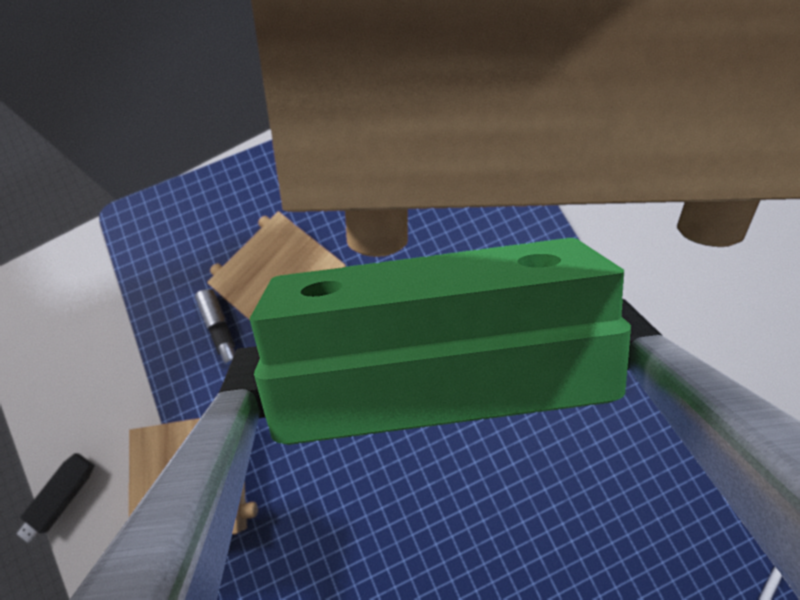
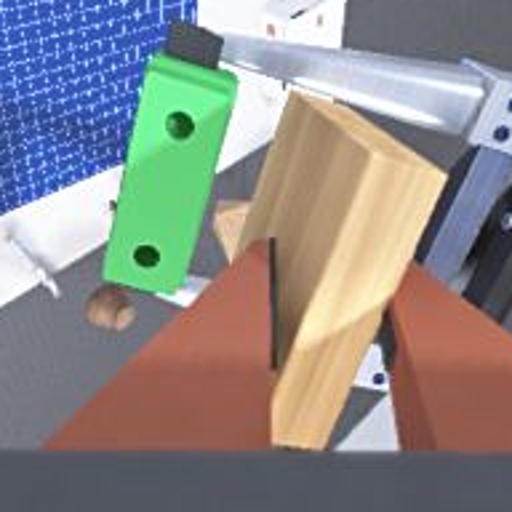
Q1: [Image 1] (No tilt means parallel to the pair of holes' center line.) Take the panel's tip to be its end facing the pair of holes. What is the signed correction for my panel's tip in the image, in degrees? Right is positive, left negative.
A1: 7°
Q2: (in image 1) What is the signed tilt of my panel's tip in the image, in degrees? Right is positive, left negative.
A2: -7°
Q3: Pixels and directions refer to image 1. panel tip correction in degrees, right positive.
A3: 7
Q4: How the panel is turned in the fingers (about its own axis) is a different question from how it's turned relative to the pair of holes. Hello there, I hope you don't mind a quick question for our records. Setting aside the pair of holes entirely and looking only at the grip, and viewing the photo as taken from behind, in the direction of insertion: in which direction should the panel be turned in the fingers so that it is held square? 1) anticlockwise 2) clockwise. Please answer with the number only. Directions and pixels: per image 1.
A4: 1
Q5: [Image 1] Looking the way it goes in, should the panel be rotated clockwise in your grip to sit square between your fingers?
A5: No
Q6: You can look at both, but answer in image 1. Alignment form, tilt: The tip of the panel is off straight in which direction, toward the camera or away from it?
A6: The tip is off straight by 9° away from the camera.
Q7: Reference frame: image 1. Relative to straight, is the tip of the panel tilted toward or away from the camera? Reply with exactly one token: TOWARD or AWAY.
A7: AWAY
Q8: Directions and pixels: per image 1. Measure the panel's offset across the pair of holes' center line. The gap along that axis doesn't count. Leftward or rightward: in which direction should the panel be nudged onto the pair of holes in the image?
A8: Leftward
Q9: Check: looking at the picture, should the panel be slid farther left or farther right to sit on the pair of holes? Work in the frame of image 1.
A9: Farther left
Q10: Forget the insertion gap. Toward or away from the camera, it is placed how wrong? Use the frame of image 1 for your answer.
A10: Too much toward the camera
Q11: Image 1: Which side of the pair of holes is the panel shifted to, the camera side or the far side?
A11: The camera side, 23.6 mm.
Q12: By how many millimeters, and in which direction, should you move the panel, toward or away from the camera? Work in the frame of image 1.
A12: 23.6 mm away from the camera
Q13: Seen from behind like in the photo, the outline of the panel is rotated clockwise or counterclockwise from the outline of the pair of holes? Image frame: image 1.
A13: clockwise
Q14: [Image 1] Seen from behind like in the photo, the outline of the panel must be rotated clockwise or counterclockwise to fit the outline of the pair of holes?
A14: counterclockwise
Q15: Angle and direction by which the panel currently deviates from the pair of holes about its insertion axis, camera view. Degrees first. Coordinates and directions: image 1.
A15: 2° clockwise
